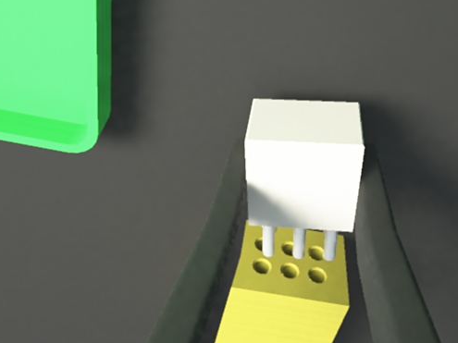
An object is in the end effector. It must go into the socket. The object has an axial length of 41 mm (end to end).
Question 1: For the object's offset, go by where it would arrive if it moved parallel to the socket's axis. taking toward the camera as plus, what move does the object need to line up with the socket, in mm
-2 mm
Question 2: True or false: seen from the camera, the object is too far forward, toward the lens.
True
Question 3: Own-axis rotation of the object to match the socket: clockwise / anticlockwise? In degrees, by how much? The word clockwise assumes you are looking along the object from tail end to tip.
2° anticlockwise
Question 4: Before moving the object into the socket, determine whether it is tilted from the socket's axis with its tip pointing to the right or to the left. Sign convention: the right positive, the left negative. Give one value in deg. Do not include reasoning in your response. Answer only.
10
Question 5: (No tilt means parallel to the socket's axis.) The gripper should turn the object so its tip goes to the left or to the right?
So the tip goes to the left.
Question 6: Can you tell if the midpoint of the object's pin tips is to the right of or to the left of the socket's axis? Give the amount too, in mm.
1 mm right
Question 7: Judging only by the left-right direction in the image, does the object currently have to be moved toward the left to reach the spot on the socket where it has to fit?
Yes
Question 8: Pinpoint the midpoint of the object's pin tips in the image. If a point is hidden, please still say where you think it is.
(299, 242)
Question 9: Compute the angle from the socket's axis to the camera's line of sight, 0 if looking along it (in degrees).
40
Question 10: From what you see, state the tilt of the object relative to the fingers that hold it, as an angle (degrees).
90
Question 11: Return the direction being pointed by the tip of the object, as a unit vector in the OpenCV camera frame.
[0.02, 0.79, 0.61]
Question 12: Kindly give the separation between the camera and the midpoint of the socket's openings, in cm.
15.0 cm
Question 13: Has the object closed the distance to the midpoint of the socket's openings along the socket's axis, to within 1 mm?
No
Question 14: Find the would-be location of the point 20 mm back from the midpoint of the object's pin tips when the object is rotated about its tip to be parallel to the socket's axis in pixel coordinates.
(316, 190)
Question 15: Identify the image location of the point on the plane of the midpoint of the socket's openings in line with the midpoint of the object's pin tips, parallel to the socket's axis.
(291, 266)
